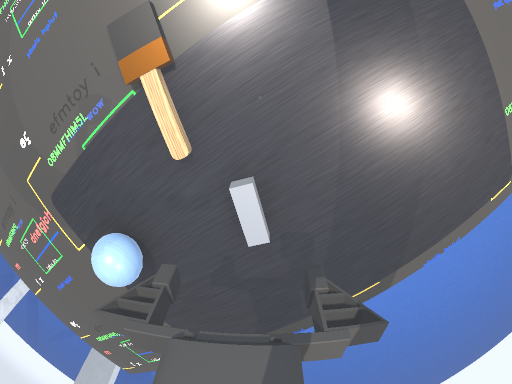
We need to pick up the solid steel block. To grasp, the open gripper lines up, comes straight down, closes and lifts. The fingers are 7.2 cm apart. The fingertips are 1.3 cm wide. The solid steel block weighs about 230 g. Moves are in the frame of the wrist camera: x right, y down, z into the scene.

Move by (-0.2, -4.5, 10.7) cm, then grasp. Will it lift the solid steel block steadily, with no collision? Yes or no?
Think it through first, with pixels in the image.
Open fingertips: (209, 195) and (282, 196)
Their height above the table: 1.1 cm
Way in: clear.
The fingers overlap it by 0.8 cm from their tips.
Width at the pads: 2.6 cm
Once gripped, the pads press on it head-on.
Weight: about 230 g
Center of mass: (250, 212), 1.9 cm horizontally from the middle of where it's gripped
The pads can hold that.
Answer: Yes

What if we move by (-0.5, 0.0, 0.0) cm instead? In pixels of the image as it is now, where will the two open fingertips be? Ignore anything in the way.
(171, 274) and (295, 278)

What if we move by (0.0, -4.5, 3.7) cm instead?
(193, 197) and (295, 198)

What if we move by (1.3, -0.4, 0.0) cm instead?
(200, 270) and (325, 271)

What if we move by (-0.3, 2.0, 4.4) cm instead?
(194, 280) and (288, 283)
